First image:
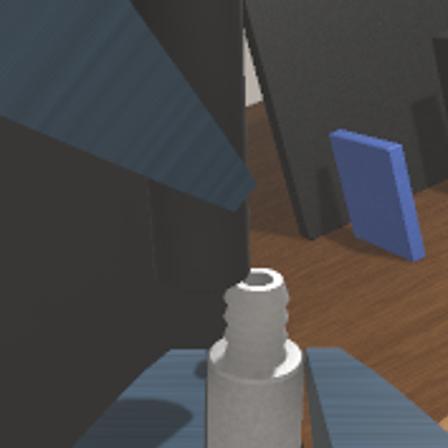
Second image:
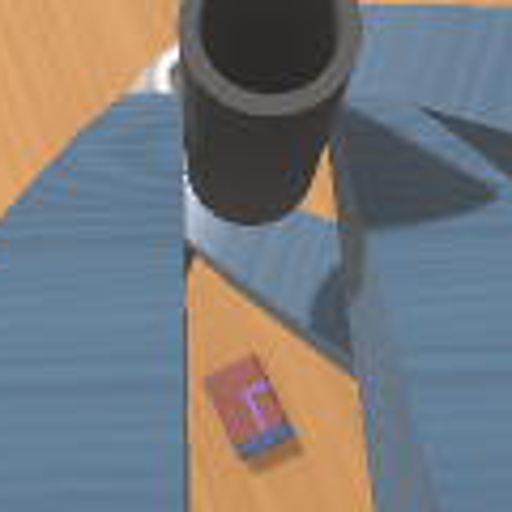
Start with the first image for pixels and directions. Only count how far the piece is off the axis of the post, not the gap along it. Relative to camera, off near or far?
Near

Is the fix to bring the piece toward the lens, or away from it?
Away from the lens, 10.9 mm.

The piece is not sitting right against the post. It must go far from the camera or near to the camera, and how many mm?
Far from the camera, by 10.9 mm.

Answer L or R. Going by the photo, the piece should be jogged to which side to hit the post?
R

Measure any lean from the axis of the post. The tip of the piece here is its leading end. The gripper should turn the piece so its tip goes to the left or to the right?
So the tip goes to the left.

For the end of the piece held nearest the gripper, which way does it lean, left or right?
left
